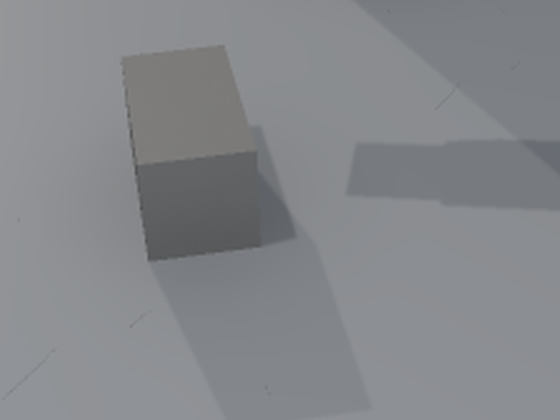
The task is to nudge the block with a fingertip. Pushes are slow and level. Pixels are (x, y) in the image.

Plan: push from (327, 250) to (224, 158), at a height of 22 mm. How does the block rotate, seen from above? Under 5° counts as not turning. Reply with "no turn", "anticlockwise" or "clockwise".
no turn
